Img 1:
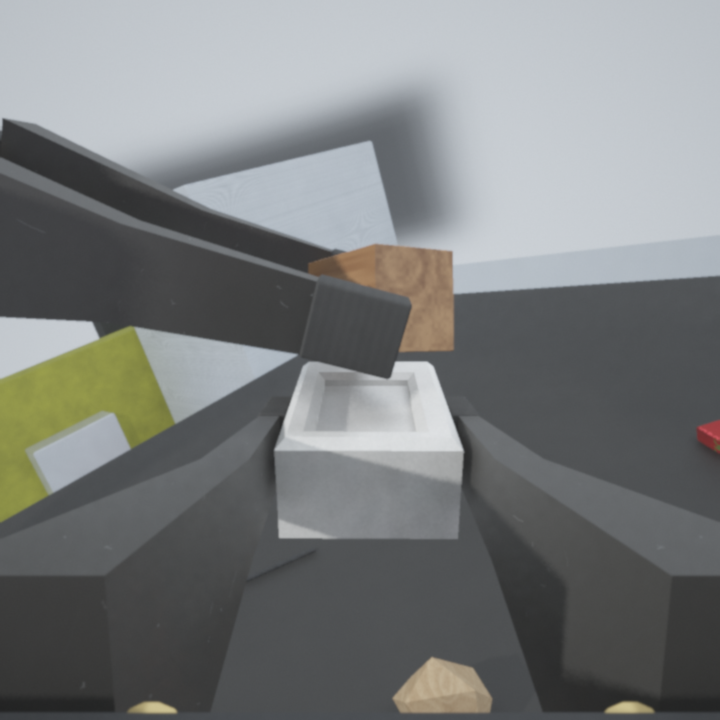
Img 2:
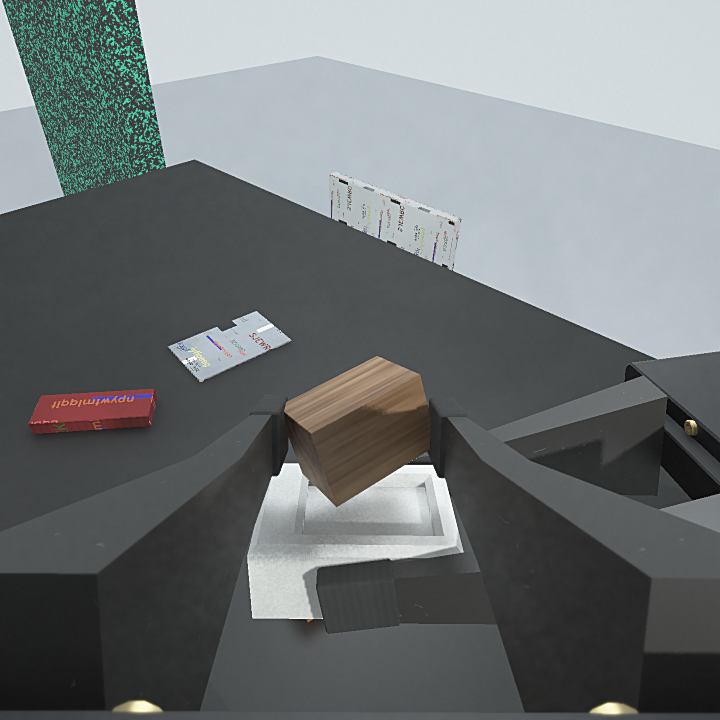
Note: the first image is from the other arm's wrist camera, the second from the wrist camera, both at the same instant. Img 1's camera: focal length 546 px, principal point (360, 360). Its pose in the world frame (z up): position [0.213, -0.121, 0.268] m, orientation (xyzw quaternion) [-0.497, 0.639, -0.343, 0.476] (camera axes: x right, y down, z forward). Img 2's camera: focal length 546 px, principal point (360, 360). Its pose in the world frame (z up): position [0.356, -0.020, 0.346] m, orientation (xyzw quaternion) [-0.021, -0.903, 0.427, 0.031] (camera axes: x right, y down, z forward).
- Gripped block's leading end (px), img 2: (368, 460)
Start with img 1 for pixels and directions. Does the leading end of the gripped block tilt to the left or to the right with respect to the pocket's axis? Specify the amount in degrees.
Right, 0.8°
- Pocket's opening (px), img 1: (366, 397)
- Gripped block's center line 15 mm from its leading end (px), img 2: (355, 415)
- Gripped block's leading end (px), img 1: (376, 350)
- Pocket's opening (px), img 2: (367, 501)
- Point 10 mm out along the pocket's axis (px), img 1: (366, 360)
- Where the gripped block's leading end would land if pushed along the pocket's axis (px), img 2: (367, 496)
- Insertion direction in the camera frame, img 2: [-0.02, 0.91, 0.41]
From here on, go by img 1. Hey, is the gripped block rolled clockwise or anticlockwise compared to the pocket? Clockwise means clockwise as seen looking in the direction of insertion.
Anticlockwise
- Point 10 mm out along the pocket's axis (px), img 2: (368, 472)
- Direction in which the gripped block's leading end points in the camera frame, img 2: [0.26, 0.88, 0.40]
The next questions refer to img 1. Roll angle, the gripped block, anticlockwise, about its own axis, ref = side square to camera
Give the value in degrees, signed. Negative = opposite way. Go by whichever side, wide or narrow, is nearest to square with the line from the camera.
31.8
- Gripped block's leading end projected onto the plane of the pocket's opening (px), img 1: (376, 397)
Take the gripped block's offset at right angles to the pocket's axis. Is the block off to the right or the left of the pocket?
It's off to the right.
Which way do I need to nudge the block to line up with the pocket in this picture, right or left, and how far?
Left, 3 mm
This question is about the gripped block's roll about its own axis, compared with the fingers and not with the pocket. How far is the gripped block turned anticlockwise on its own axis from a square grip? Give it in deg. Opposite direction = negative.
31.0
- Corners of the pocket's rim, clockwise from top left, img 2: (308, 476), (425, 477), (435, 530), (301, 529)
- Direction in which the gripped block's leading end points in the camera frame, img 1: [0.01, 1.00, 0.04]
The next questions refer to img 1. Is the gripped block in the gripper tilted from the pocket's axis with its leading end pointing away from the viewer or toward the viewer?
Toward
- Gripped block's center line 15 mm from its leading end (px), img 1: (376, 290)
